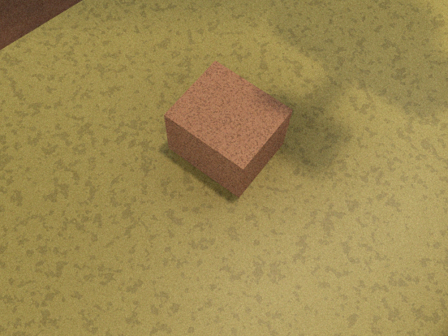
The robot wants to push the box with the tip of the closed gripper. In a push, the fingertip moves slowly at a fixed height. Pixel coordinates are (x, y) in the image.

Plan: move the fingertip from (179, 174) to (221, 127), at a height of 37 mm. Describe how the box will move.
It slides along with almost no turn.
